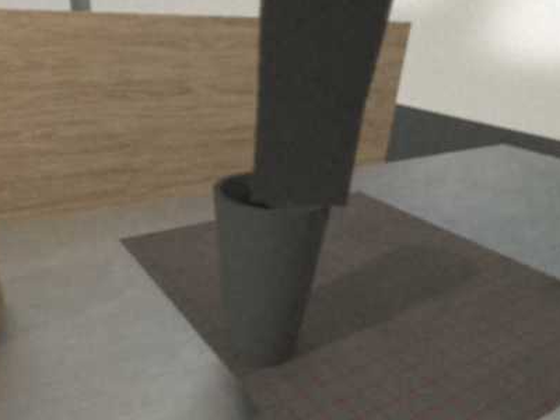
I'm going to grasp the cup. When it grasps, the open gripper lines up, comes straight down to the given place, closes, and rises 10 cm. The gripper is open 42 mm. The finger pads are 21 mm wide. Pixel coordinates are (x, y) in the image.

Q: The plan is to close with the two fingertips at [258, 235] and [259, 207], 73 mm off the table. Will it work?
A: Yes
